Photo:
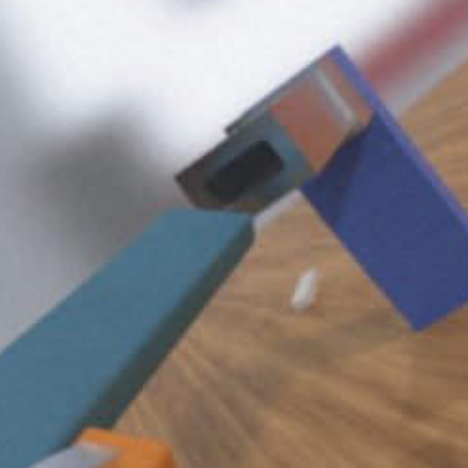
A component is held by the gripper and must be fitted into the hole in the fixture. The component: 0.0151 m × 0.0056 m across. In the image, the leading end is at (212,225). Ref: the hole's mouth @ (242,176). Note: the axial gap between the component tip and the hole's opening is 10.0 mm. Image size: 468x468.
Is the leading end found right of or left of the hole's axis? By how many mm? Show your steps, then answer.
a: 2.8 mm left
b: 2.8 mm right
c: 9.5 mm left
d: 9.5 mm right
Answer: Leading end at (212,225), hole at (242,176)
Gap along the axis ≈ 10.0 mm
Pushed straight in, it lands at (230,206)
Its miss has a component of 14.7 px left
Scale that way ≈ 5.22 px/mm
Offset = 14.7 / 5.22 = 2.8 mm
So: a

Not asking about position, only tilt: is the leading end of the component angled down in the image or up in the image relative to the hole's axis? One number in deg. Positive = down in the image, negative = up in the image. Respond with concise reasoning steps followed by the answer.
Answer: Leading end at (212,225)
50 mm back along its center line: (68,375)
If it were straight, that would be at (68,375)
The difference has a component of 0.5 px up in the image
At about 7.62 px/mm, that's 0.5 / 7.62 = 0.1 mm
Its rear end leans asin(0.1 / 50) = 0° that way
So: 0

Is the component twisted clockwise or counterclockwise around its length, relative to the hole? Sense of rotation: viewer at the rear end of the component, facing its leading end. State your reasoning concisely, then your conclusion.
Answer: Across its leading end, its midline runs from (171,221) to (254,229)
Matched to the hole, that would run from (181,246) to (244,204)
So it's rolled about 36° clockwise
So: Clockwise

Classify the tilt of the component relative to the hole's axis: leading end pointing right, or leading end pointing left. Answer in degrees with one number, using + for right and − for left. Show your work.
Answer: Leading end at (212,225)
50 mm back along its center line: (68,375)
If it were straight, that would be at (68,375)
The difference has a component of 0.1 px right
At about 7.75 px/mm, that's 0.1 / 7.75 = 0.0 mm
Its rear end leans asin(0.0 / 50) = 0° that way
So: 0

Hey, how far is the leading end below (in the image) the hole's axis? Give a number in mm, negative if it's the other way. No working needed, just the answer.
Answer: 6.1

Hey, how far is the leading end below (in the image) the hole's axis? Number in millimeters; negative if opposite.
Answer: 6.1

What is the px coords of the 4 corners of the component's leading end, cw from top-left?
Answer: (170,206), (253,213), (255,244), (173,236)

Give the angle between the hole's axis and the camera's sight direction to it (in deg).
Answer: 25 degrees
